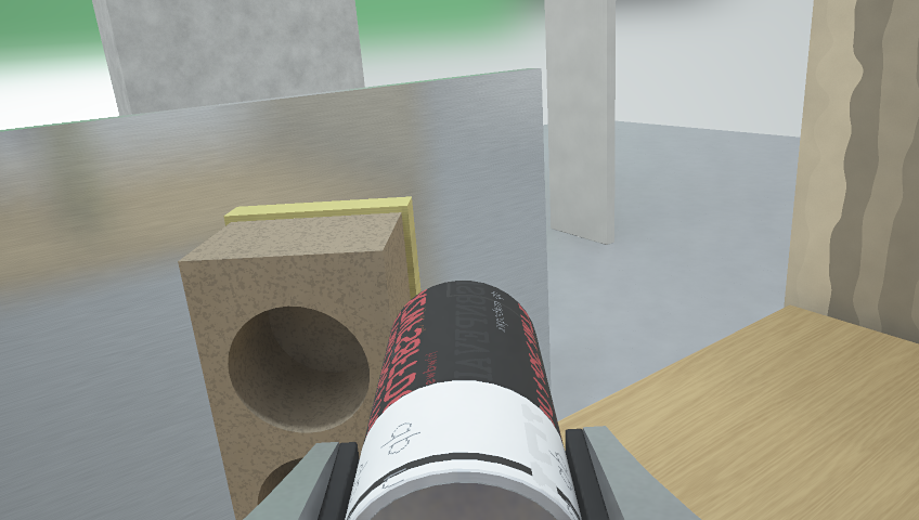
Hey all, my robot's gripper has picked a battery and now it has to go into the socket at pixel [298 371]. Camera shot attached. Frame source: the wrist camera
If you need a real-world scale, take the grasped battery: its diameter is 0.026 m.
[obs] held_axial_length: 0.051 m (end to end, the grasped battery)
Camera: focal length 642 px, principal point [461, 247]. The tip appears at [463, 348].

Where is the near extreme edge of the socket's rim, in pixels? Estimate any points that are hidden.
[317, 310]
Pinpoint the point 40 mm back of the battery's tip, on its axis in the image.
[463, 509]
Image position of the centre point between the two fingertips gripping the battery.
[462, 459]
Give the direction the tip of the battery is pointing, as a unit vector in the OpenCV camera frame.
[0.00, -0.32, 0.95]
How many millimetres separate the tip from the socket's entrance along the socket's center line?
9 mm
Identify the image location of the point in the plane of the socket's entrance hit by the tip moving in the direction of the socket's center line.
[465, 325]
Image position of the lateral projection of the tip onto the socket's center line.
[284, 397]
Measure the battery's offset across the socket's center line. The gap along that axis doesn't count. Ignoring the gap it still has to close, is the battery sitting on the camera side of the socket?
Yes
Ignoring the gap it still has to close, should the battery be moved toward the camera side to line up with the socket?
No
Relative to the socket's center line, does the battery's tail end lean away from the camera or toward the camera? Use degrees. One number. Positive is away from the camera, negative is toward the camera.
-1
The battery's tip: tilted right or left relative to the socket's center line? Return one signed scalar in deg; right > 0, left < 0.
-2
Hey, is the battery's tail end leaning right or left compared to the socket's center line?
Right
